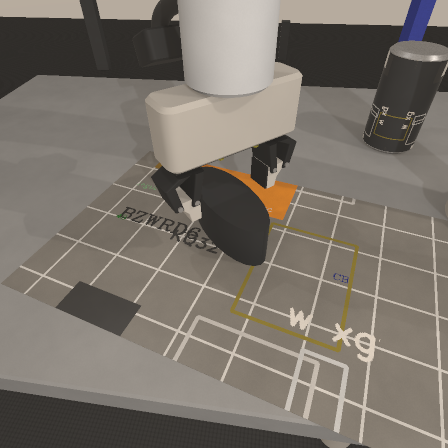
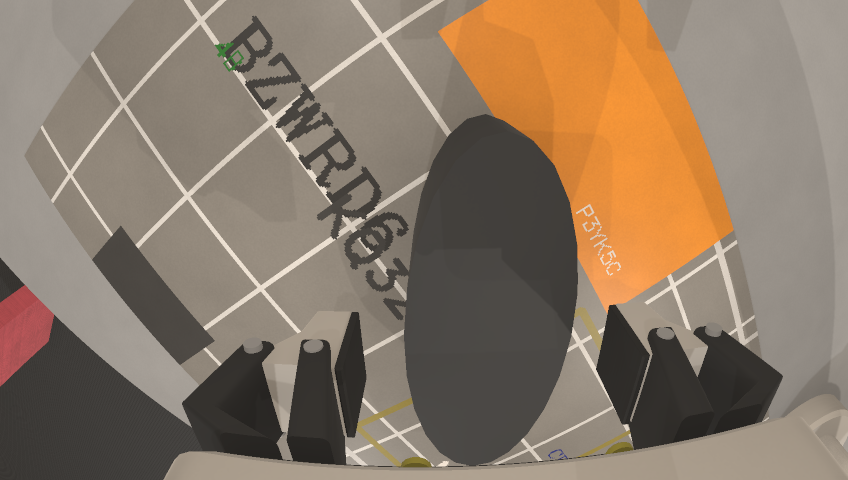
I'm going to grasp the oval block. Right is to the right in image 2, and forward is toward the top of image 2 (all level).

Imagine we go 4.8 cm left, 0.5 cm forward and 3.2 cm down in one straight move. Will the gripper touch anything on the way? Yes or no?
Yes
